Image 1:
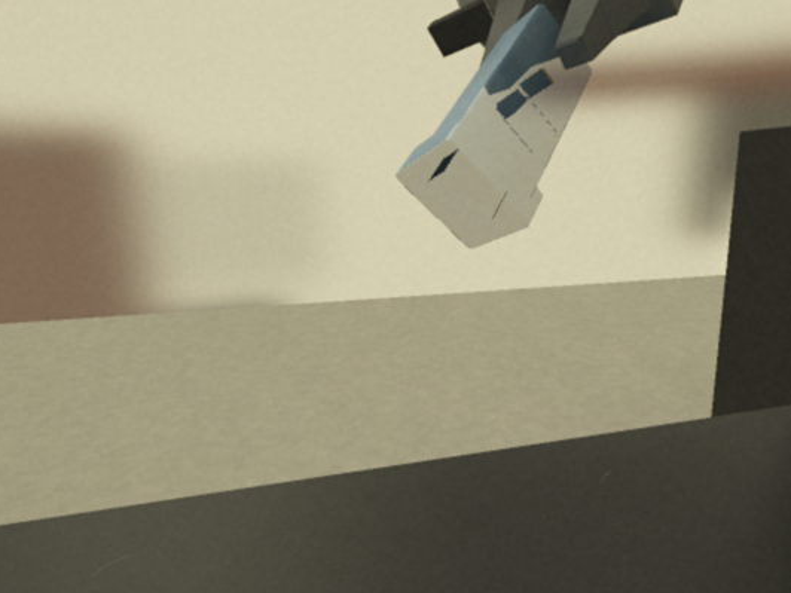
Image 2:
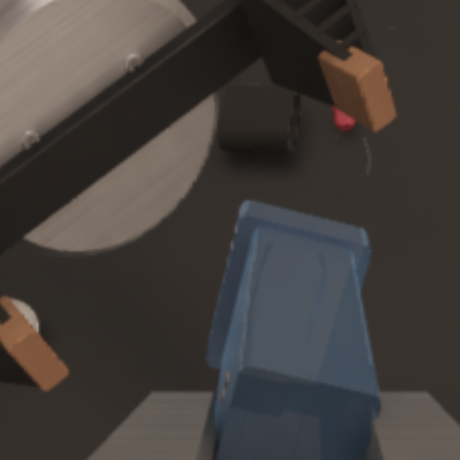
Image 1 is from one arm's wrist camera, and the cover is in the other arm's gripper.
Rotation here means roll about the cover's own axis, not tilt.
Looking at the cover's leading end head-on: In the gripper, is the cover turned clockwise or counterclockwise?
counterclockwise
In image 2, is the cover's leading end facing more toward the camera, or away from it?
away
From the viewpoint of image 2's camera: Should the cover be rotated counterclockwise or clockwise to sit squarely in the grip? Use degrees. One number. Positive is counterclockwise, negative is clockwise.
14
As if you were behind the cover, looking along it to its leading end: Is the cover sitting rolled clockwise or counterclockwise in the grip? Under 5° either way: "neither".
clockwise
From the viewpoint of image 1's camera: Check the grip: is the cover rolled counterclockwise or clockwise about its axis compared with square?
counterclockwise
